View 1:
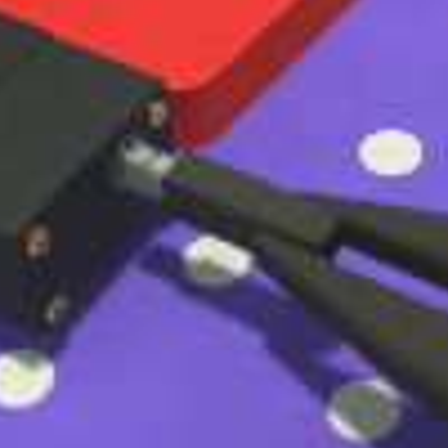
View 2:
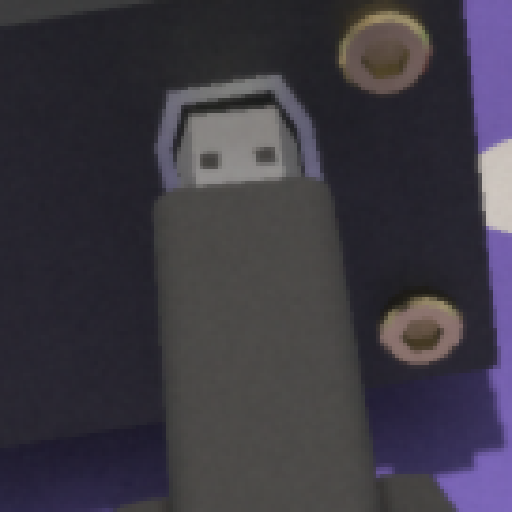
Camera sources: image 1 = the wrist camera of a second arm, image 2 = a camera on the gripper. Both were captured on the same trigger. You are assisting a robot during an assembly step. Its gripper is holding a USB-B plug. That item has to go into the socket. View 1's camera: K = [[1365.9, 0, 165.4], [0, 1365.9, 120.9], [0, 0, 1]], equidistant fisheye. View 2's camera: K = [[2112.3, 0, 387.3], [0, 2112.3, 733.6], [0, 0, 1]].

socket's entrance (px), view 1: (128, 160)
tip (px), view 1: (132, 162)
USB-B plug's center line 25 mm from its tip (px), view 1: (227, 204)
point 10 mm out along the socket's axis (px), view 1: (165, 177)
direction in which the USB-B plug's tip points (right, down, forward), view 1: [-0.81, -0.34, 0.47]
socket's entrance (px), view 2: (236, 148)
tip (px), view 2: (237, 157)
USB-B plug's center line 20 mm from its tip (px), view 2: (258, 344)
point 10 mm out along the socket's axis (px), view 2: (246, 236)
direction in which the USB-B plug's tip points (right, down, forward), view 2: [-0.11, -0.74, 0.66]
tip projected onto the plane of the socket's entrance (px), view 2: (236, 149)
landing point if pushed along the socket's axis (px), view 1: (128, 160)
